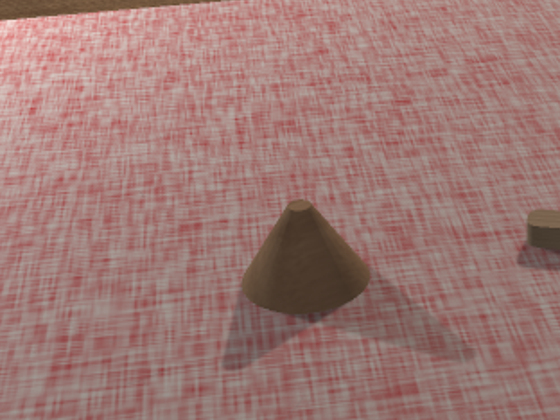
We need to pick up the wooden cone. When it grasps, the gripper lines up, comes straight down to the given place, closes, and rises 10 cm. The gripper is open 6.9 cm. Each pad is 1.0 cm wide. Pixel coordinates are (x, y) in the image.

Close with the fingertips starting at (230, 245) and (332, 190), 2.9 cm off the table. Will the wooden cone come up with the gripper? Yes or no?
No
